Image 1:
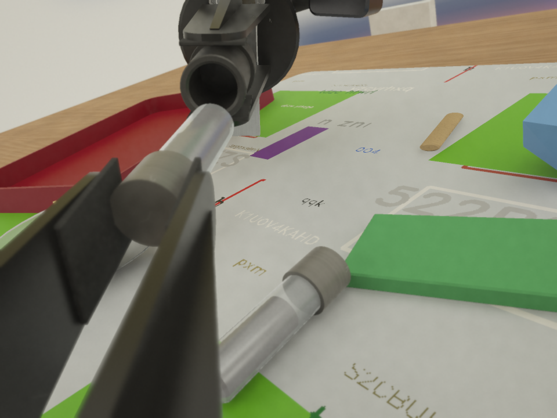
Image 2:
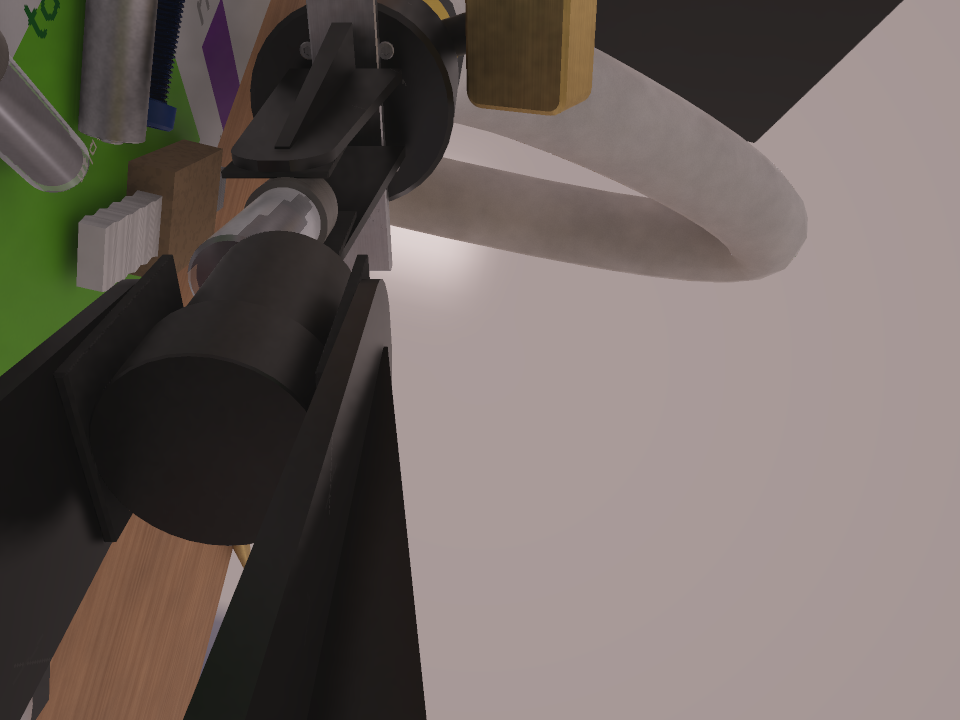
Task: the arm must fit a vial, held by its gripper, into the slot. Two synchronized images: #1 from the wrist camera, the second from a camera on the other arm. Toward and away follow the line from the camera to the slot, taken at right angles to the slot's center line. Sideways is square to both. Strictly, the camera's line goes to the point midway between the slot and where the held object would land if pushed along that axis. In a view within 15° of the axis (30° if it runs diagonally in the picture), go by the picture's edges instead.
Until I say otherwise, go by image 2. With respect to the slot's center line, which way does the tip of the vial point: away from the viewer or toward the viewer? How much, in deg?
toward, 7.1 degrees
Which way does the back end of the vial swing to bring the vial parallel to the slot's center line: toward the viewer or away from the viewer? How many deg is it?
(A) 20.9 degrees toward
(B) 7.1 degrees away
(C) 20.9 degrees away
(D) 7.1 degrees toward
D
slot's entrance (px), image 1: (212, 89)
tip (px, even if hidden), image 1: (213, 124)
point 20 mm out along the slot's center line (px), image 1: (203, 107)
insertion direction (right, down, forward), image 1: [0.00, -0.48, 0.88]
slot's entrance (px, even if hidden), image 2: (287, 299)
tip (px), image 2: (232, 281)
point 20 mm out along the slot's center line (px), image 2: (314, 246)
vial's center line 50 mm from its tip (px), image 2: (295, 211)
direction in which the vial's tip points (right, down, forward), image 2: [0.03, 0.38, -0.93]
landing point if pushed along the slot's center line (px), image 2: (221, 298)
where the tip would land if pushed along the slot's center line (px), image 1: (215, 118)
